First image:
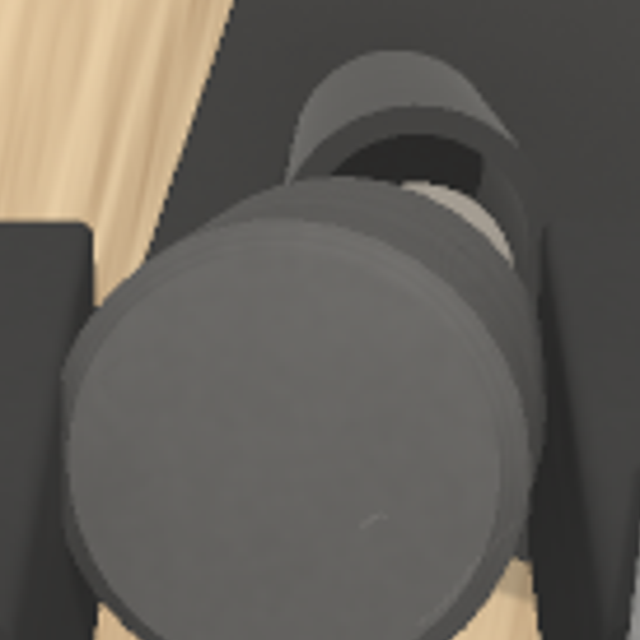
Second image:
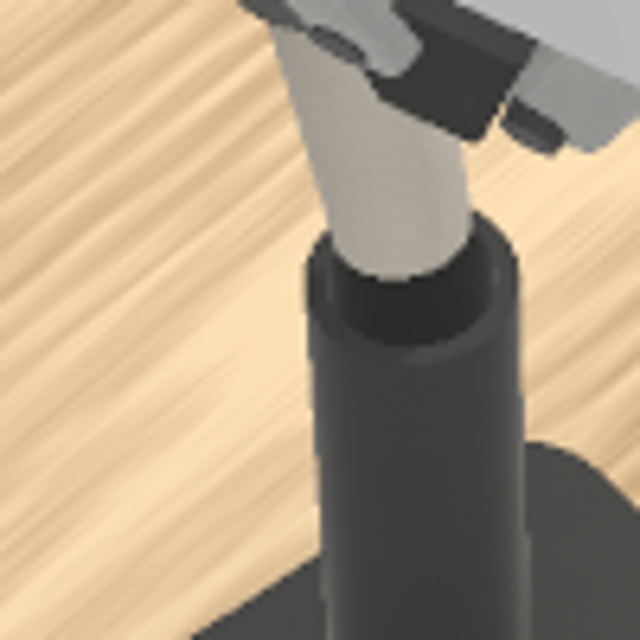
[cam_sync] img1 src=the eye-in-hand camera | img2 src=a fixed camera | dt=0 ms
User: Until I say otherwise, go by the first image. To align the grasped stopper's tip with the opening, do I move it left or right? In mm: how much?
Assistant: Right, 0.1 mm

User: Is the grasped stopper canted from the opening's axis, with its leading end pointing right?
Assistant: Yes

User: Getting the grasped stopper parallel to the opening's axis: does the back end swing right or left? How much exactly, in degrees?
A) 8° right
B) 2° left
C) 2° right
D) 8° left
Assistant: A

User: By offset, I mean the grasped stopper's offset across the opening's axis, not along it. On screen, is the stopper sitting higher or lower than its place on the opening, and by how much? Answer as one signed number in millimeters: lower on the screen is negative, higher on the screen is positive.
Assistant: -0.8 mm

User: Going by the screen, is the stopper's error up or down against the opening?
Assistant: The error is down on the screen.
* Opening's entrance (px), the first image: (416, 245)
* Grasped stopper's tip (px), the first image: (418, 277)
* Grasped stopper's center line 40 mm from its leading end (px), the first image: (303, 435)
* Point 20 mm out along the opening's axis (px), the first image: (429, 302)
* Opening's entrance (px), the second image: (411, 278)
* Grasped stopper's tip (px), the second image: (402, 226)
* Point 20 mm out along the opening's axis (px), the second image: (404, 110)
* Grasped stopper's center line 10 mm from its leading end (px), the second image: (382, 134)
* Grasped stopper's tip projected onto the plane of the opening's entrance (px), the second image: (404, 284)
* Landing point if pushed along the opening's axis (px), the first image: (414, 258)
